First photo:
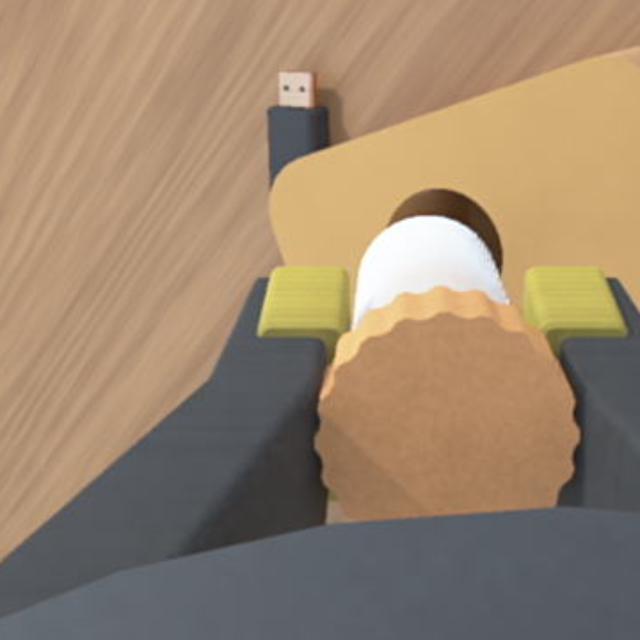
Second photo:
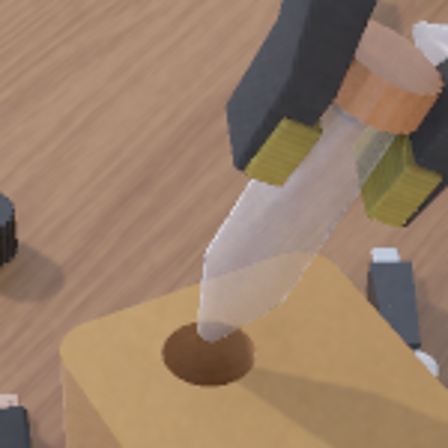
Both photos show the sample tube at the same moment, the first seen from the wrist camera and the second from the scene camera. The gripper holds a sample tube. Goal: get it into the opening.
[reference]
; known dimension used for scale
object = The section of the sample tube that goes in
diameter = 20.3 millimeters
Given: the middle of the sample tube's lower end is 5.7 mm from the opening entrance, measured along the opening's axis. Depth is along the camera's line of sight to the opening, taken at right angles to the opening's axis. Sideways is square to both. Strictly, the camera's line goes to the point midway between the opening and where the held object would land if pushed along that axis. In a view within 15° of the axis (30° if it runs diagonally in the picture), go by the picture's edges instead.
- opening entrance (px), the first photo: [442, 253]
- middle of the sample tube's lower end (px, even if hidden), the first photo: [424, 258]
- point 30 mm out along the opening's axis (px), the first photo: [354, 298]
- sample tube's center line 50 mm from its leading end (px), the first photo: [435, 349]
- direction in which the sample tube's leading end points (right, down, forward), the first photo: [0.00, -0.31, 0.95]
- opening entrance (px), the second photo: [209, 353]
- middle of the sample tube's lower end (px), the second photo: [207, 334]
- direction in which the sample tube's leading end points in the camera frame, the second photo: [-0.50, 0.69, 0.53]
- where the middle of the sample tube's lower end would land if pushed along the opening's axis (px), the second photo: [206, 352]
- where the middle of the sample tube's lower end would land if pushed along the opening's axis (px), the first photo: [439, 250]

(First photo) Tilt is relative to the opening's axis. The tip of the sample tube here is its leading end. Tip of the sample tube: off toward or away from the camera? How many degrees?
Away, 24.4°

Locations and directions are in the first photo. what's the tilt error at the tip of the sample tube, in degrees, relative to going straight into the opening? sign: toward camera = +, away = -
-24.4°

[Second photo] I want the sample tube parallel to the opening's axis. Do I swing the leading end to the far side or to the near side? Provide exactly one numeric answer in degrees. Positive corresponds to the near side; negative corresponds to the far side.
-6.6

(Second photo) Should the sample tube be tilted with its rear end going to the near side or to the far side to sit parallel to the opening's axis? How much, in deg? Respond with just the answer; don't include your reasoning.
near side, 6.6°
